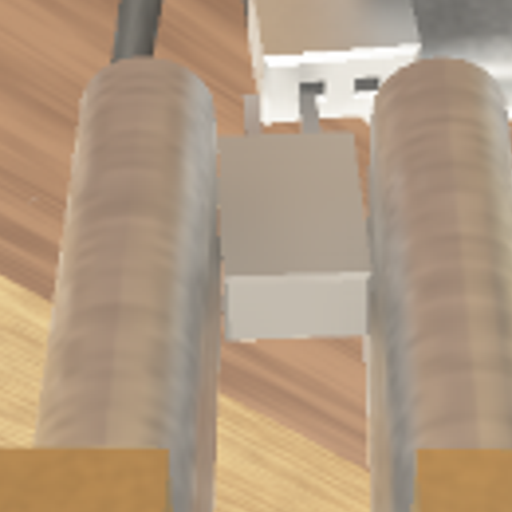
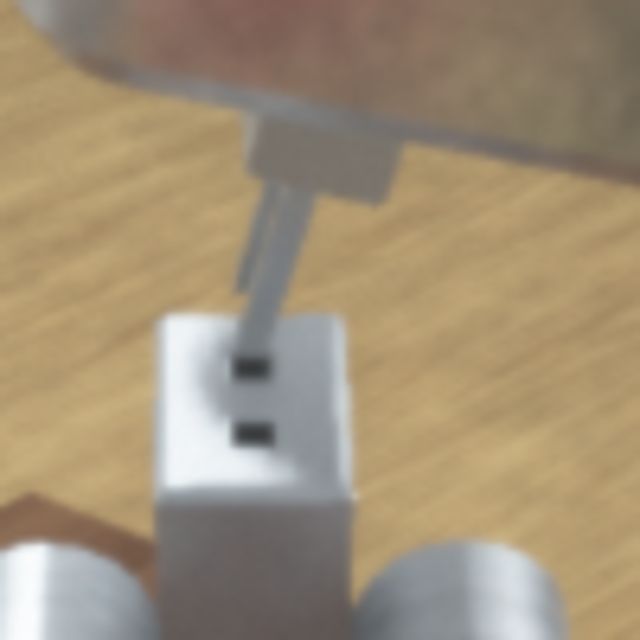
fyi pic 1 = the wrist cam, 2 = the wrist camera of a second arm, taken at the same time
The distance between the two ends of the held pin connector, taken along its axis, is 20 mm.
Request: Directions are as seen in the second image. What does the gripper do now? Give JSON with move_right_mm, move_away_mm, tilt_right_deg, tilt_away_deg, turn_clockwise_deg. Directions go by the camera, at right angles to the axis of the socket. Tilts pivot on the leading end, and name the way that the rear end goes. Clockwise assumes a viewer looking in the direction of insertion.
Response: {"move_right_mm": 0.1, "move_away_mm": -3.9, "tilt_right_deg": -16, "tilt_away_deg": -5, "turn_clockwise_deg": 0}
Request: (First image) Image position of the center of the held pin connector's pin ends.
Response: [279, 100]
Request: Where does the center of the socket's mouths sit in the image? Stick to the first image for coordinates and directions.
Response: [340, 89]
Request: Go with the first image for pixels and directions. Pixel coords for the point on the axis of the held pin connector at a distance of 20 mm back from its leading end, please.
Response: [297, 305]
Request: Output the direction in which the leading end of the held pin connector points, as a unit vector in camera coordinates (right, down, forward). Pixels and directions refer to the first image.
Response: [-0.05, -0.64, 0.76]
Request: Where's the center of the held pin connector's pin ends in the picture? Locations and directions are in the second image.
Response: [249, 315]
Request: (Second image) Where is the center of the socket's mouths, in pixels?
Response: [251, 397]
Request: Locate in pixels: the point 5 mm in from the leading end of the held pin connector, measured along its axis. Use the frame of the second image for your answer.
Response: [291, 182]
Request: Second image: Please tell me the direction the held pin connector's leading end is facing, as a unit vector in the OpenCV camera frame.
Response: [-0.27, 0.71, 0.64]
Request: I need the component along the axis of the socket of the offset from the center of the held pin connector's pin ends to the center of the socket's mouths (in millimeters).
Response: 0.4 mm
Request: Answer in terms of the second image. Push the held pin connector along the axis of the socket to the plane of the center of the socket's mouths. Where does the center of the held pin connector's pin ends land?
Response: [249, 326]
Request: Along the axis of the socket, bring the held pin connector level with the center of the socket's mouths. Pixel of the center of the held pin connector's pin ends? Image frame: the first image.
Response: [278, 94]
